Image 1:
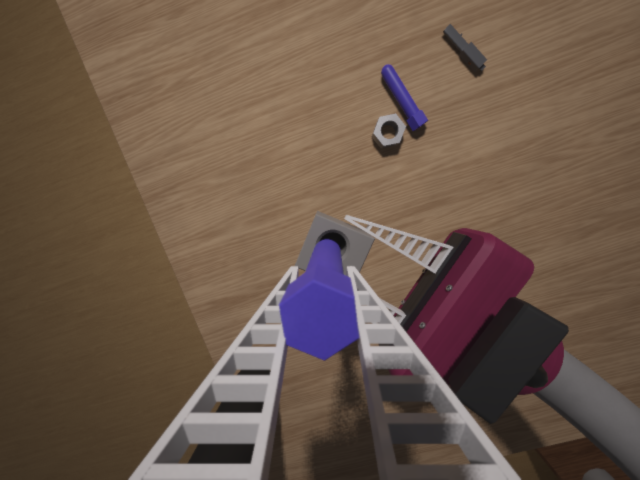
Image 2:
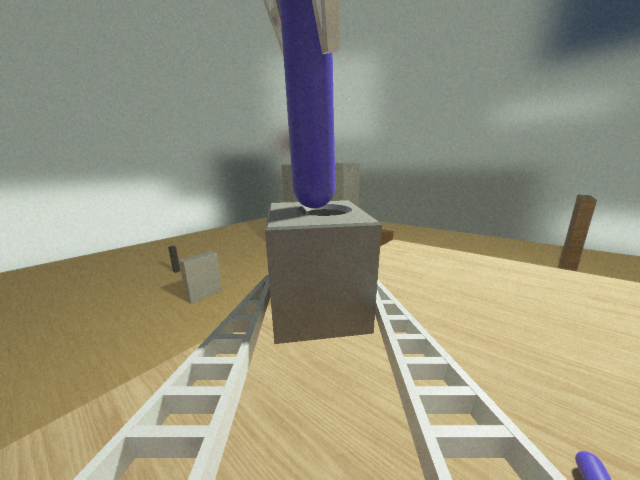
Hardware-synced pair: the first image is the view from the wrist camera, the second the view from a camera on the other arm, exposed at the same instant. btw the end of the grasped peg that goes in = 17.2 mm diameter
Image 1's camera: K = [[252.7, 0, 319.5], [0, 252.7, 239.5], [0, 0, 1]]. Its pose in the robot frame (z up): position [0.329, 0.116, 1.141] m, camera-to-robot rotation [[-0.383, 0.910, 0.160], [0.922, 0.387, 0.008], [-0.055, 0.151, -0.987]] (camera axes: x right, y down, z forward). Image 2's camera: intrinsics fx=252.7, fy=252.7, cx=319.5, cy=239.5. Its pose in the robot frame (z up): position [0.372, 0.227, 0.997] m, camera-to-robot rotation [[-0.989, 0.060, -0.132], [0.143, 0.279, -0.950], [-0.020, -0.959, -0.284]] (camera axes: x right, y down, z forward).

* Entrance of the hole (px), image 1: (332, 246)
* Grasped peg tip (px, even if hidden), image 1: (327, 250)
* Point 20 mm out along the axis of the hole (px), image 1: (334, 253)
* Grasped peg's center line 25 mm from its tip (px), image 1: (326, 260)
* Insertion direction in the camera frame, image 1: [0.01, -0.16, 0.99]
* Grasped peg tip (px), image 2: (314, 207)
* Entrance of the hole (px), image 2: (324, 209)
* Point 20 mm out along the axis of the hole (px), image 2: (324, 157)
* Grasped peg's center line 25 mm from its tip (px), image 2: (311, 143)
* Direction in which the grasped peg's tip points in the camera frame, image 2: [0.04, 0.95, 0.30]
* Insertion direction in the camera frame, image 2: [0.01, 0.94, 0.33]
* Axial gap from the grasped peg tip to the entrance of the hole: 0 mm
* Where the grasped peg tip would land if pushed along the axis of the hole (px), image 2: (314, 208)
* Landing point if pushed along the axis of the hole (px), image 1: (327, 250)
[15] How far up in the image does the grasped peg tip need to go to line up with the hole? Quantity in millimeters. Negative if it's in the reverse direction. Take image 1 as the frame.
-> 2
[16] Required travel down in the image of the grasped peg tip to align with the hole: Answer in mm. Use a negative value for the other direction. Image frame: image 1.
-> -2
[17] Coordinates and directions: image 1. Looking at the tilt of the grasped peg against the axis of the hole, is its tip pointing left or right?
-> Right
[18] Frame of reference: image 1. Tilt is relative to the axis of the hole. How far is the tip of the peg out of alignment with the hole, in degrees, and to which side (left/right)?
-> 3 degrees, right
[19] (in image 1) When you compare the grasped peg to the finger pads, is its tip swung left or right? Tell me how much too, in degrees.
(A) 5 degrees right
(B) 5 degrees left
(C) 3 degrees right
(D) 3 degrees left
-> C
